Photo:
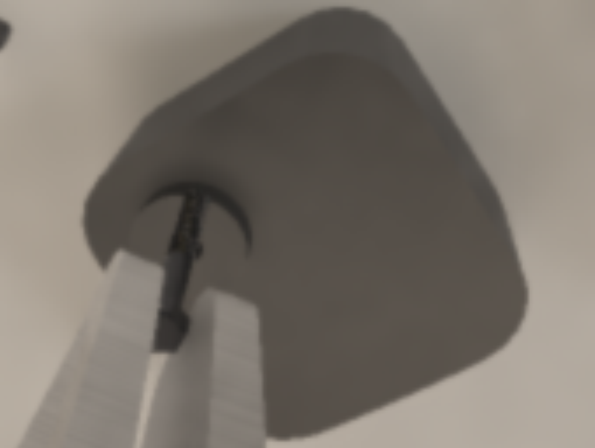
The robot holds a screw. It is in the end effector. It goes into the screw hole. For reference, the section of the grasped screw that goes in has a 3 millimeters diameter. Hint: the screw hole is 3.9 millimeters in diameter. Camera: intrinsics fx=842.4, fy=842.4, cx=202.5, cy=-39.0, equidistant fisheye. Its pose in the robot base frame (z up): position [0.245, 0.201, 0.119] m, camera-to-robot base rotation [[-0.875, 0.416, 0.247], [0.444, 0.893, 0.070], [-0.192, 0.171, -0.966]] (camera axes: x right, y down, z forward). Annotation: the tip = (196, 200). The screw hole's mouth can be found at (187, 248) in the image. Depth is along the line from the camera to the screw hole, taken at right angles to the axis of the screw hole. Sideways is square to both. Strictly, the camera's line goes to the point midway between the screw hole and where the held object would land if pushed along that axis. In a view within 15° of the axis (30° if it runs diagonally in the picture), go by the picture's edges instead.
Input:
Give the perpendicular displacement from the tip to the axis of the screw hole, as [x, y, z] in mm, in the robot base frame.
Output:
[6.2, 7.4, 0.0]
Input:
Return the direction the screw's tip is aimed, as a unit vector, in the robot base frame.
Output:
[0.04, -0.06, -1.00]
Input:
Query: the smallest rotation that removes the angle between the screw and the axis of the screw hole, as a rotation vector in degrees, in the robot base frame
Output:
[3, 3, 0]
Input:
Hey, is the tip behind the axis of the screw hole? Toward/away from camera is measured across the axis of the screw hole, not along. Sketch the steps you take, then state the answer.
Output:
Tip at (196, 200), screw hole at (187, 248)
Gap along the axis ≈ 4.8 mm
Pushed straight in, it lands at (204, 182)
Its miss has a component of 66.7 px toward the viewer
Scale that way ≈ 7.0 px/mm
Offset = 66.7 / 7.0 = 9.5 mm
So: No
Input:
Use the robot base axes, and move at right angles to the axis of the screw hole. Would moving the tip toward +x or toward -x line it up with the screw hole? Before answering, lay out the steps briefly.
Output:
Move to the right ≈ 1.4 mm, along [-0.67, 0.74, 0.00]
Move away from the viewer ≈ 9.5 mm, along [0.74, 0.67, 0.00]
x: 1.4 × -0.67 + 9.5 × 0.74 = 6.1 mm
So: +x
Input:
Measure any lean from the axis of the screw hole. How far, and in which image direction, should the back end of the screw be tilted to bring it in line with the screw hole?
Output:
4° to the left
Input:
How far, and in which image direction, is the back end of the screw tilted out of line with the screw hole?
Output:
4° to the right
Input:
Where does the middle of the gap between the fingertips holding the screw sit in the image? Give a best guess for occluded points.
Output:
(164, 306)
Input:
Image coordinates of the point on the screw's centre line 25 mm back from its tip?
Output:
(159, 327)
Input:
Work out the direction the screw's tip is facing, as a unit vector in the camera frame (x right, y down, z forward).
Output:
[0.13, -0.20, 0.97]
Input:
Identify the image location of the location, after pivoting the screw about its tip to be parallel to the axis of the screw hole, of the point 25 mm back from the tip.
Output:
(141, 318)
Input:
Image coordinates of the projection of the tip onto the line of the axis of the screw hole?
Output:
(179, 267)
